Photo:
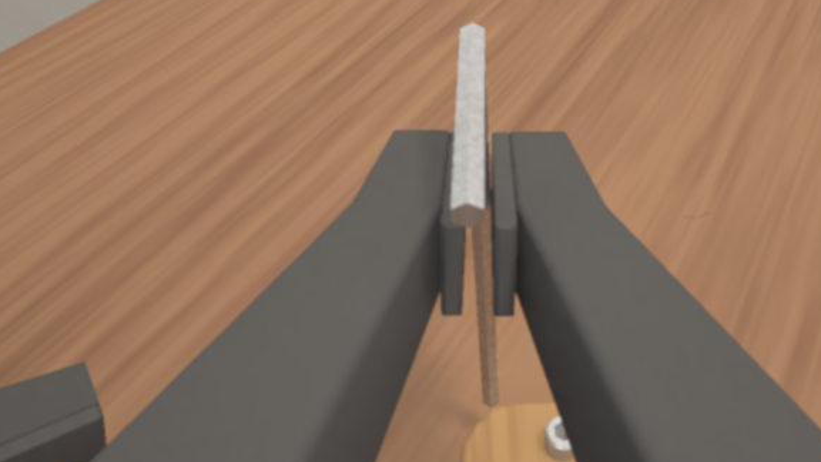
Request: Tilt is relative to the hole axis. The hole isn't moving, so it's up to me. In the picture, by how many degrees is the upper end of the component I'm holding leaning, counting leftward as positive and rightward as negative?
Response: 2.7°

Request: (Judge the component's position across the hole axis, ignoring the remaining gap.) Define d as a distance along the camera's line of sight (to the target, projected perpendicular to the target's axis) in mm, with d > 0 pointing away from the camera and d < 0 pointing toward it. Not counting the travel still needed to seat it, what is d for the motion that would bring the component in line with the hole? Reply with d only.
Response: -2.0

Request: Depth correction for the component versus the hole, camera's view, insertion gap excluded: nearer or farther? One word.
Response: nearer

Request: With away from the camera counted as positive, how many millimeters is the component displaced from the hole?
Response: 2.0 mm

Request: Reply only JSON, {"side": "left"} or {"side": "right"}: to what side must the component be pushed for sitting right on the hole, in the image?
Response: {"side": "right"}
